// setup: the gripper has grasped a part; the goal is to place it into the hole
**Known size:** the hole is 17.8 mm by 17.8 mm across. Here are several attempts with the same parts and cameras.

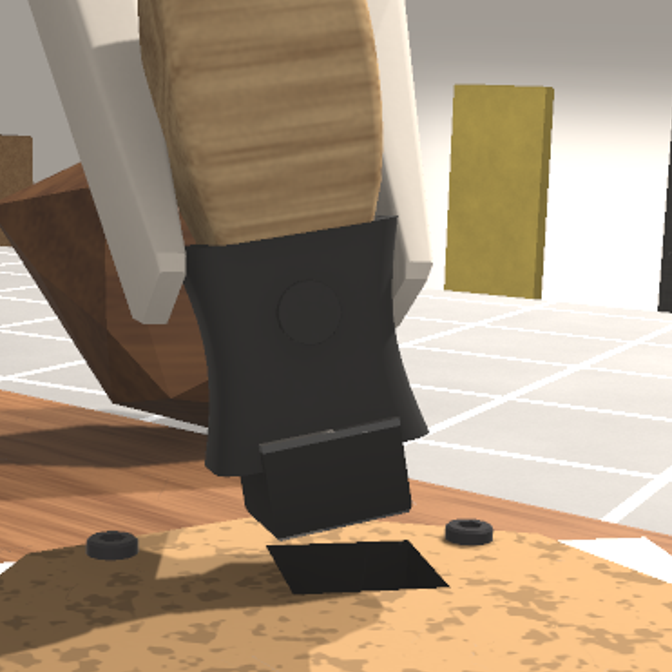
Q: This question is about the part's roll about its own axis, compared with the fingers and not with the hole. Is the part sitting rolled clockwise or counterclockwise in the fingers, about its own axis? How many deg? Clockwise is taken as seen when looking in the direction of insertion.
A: 5.5° clockwise

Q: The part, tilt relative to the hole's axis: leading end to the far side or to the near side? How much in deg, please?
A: 1.9° to the near side

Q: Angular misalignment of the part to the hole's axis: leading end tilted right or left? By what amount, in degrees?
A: 10.7° right
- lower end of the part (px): [327, 513]
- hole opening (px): [354, 565]
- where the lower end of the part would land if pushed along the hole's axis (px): [325, 567]

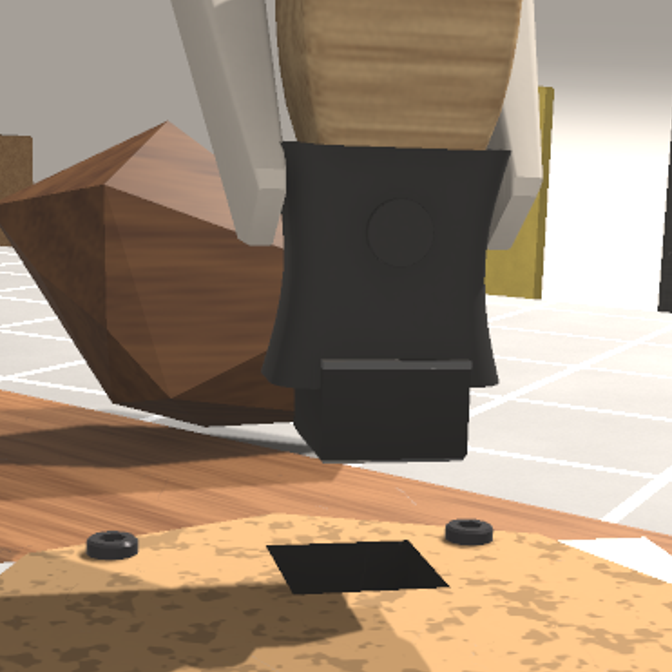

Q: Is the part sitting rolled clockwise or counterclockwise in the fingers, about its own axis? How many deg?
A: 0.7° clockwise

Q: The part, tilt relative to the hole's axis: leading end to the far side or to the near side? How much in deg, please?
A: 0.3° to the near side

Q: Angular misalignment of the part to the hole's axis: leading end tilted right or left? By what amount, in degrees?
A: 0.1° right
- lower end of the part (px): [376, 446]
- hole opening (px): [354, 565]
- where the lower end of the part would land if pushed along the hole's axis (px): [371, 586]

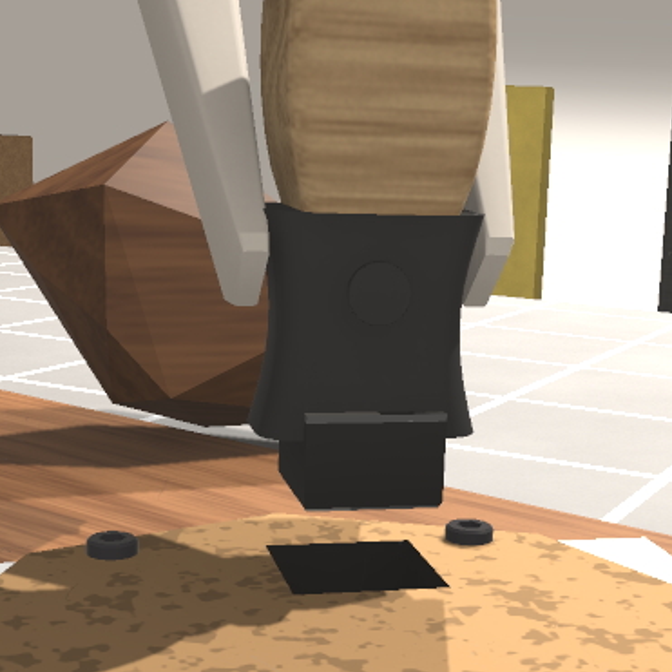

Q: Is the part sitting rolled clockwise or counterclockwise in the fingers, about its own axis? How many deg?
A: 0.0°

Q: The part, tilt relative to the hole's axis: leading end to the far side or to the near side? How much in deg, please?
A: 0.0°

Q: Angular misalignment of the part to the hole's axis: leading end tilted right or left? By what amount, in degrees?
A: 0.0°
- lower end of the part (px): [357, 491]
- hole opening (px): [354, 565]
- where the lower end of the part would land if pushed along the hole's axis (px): [354, 565]

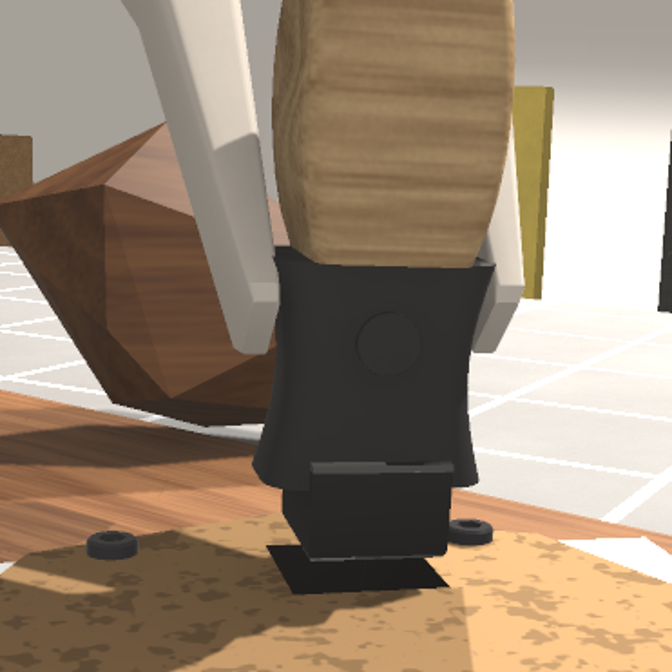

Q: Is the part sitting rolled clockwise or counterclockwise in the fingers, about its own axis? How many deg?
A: 0.0°

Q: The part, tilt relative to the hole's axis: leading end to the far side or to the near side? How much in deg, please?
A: 1.6° to the far side

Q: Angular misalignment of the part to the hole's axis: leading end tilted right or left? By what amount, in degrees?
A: 1.3° left
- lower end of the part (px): [361, 536]
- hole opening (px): [354, 565]
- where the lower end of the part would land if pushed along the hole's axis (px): [359, 570]

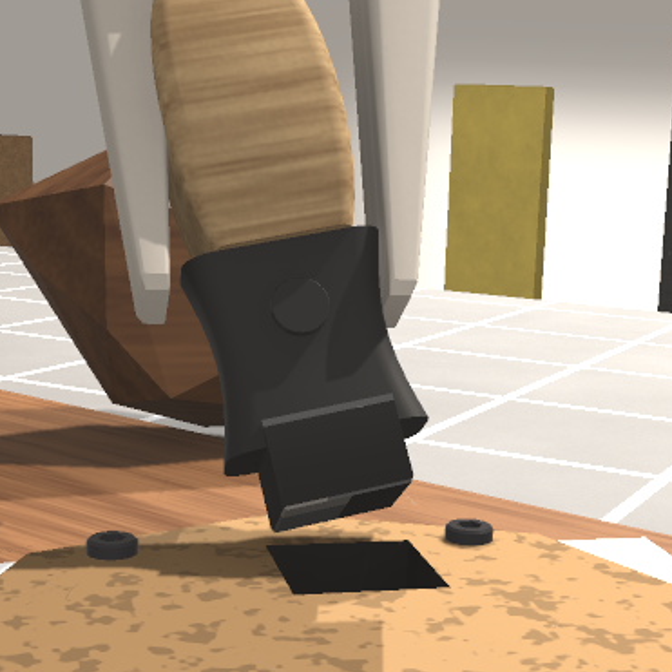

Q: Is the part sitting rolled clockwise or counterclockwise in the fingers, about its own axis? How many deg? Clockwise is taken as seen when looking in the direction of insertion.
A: 3.0° clockwise

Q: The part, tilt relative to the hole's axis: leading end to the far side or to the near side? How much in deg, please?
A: 25.2° to the near side

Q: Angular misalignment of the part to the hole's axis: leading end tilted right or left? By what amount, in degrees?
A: 15.9° right
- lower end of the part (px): [341, 508]
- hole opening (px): [354, 565]
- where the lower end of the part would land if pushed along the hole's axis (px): [339, 549]

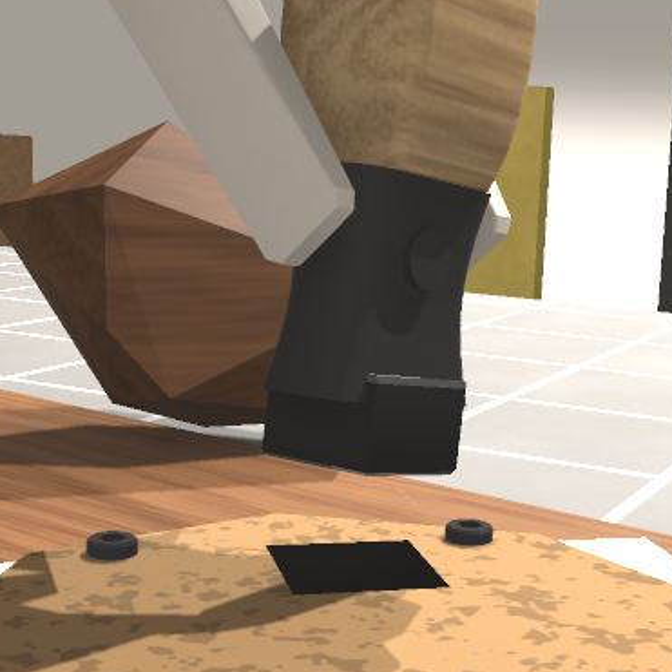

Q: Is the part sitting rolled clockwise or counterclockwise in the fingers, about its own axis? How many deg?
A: 1.8° counterclockwise

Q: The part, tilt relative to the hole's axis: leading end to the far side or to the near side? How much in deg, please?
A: 8.2° to the near side

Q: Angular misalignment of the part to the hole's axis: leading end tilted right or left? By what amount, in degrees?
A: 4.4° left
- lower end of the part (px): [359, 465]
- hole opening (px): [354, 565]
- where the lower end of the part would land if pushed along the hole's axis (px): [354, 571]

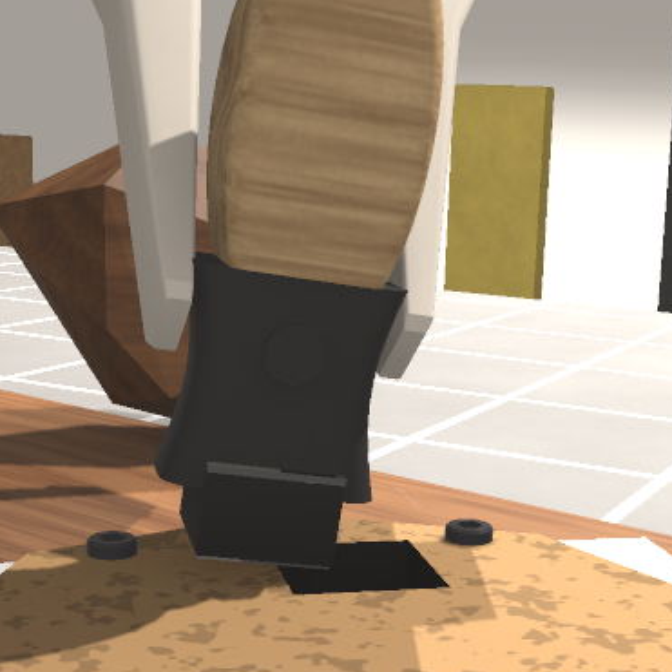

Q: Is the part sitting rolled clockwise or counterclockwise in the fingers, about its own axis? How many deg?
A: 0.0°

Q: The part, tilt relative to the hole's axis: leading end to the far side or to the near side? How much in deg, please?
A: 1.6° to the near side

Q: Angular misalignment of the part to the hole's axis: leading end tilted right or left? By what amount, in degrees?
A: 7.4° left
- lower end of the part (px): [252, 544]
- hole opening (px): [354, 565]
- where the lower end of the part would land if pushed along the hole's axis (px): [252, 557]
